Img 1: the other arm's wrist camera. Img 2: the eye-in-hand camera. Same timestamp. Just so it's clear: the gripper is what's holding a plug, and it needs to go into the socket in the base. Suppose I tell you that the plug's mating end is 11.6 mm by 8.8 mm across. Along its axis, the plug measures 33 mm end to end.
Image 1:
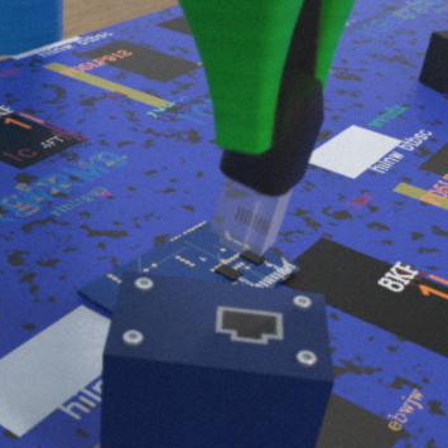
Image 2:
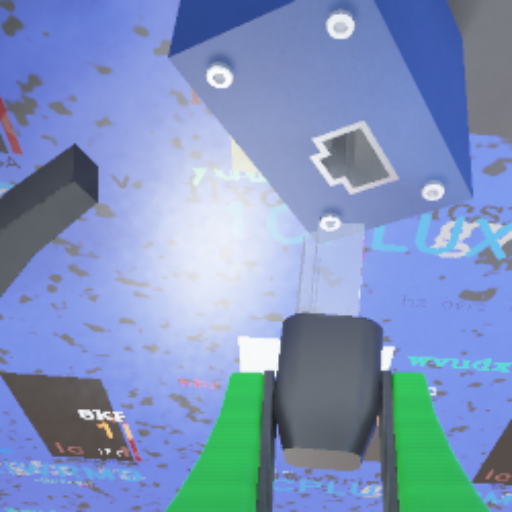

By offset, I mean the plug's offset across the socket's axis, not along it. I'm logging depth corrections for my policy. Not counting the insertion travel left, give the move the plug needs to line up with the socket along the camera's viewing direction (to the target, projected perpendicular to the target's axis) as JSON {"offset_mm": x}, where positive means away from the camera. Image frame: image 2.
{"offset_mm": 4}
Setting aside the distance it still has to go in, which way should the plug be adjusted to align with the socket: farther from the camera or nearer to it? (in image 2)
Farther
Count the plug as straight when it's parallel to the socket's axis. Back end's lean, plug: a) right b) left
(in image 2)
b
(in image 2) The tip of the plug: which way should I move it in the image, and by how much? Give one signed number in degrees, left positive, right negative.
2°
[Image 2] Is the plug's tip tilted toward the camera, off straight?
Yes.
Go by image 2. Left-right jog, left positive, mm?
-2 mm
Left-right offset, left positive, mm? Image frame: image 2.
2 mm
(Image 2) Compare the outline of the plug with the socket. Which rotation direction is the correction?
Counterclockwise
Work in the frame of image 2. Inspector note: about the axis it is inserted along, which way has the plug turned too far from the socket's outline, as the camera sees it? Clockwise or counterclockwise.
clockwise
